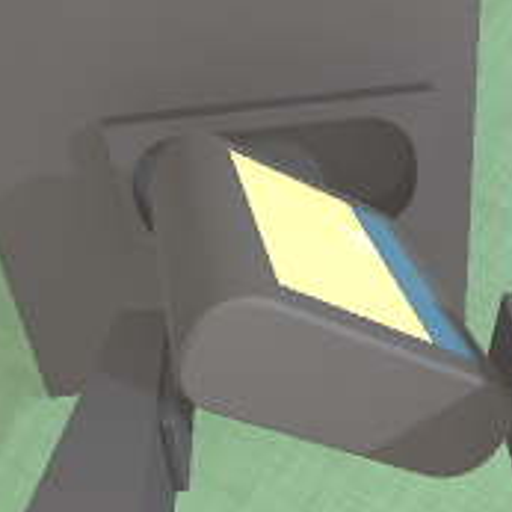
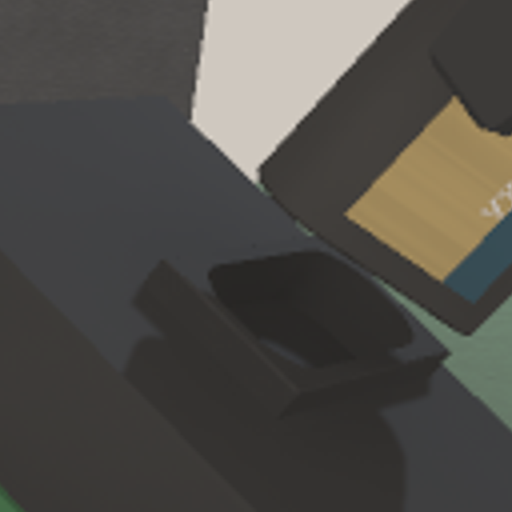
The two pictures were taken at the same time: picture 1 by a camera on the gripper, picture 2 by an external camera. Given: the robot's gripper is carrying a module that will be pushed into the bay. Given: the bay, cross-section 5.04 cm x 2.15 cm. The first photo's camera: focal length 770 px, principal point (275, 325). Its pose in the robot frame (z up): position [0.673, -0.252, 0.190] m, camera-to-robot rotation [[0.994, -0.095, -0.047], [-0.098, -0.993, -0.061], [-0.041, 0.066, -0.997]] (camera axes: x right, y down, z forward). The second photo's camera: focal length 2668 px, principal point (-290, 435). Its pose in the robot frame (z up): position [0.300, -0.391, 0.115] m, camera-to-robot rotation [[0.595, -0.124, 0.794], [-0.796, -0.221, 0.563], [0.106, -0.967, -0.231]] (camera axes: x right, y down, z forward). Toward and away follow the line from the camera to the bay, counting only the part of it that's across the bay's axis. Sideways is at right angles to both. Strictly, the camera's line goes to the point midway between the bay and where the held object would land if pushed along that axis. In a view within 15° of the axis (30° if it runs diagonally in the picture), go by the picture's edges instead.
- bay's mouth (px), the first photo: (274, 185)
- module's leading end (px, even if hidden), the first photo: (279, 214)
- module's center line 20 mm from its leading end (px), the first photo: (305, 275)
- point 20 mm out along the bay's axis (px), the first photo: (276, 240)
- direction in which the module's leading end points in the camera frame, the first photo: [-0.19, -0.56, 0.81]
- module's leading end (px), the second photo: (363, 256)
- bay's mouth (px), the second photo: (314, 306)
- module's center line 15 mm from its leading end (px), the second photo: (435, 180)
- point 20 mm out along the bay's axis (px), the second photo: (400, 205)
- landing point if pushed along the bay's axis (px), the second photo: (318, 308)
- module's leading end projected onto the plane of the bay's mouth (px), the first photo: (278, 187)

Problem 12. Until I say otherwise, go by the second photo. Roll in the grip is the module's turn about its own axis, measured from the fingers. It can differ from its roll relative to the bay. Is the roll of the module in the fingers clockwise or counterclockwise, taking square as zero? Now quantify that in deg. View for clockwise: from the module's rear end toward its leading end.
31 deg clockwise

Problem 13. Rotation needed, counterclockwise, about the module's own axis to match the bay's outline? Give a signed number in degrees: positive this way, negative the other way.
35

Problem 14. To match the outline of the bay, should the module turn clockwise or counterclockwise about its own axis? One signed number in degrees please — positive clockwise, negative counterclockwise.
-35

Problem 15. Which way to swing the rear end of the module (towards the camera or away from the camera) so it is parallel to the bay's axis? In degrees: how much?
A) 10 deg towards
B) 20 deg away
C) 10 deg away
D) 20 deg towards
A

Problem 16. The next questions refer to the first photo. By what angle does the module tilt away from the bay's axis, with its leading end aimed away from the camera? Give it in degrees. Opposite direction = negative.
1
